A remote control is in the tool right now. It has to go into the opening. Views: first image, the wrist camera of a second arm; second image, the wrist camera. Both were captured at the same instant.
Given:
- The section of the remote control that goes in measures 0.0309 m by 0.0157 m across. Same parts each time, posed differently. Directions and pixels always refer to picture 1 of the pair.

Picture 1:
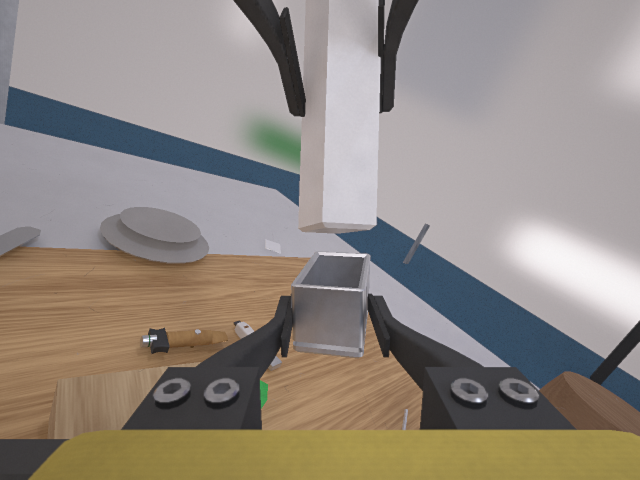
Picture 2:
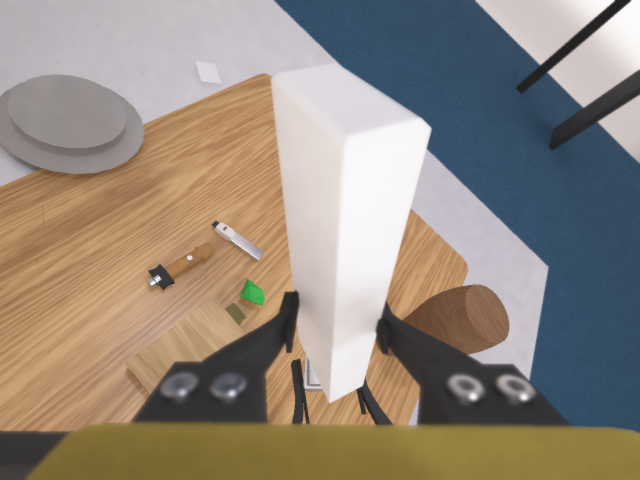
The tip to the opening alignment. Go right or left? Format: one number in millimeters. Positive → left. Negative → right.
-1.3

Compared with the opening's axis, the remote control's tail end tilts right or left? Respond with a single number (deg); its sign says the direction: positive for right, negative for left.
1

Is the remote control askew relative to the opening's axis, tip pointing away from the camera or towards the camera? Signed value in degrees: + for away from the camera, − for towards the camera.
-16

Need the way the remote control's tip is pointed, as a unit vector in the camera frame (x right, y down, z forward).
[-0.03, 1.00, -0.03]

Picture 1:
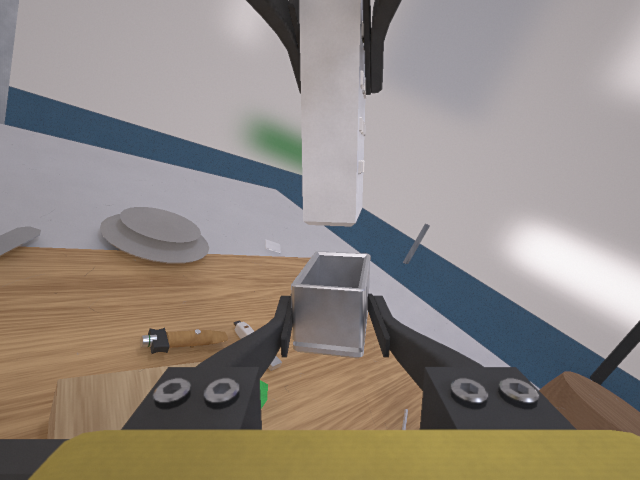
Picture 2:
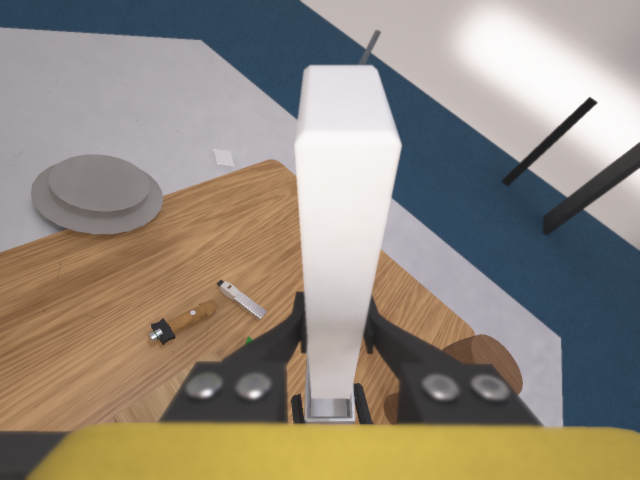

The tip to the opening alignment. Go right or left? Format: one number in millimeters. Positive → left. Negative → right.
0.0

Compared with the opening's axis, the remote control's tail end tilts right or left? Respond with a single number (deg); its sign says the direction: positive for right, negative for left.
0

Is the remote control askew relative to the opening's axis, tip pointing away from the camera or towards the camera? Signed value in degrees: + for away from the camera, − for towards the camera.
0

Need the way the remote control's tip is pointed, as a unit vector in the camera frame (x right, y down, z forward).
[0.00, 0.97, 0.25]

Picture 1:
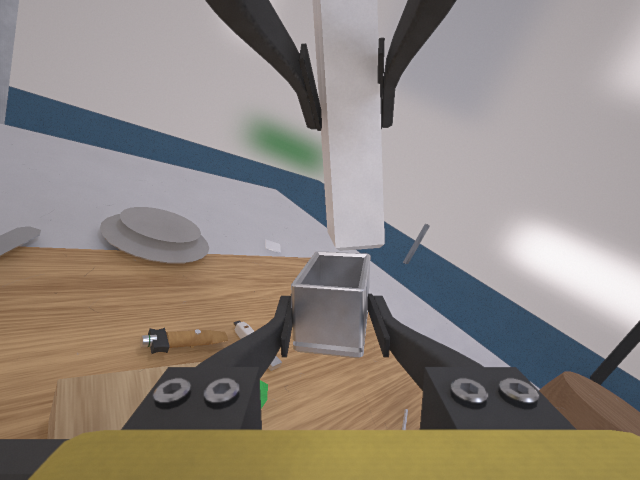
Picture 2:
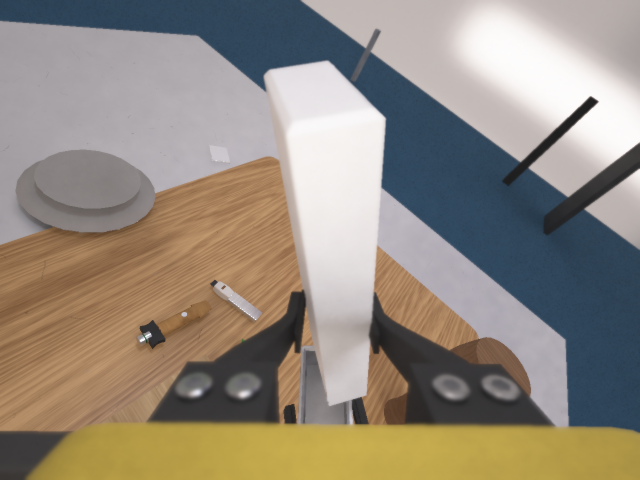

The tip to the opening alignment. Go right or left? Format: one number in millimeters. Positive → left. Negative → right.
5.9

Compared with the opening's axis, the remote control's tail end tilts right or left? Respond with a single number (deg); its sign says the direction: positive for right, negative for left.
-4

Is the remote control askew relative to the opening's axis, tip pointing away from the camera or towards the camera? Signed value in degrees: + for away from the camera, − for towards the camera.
-3

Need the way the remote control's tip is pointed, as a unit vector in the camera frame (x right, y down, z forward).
[0.07, 0.98, 0.19]
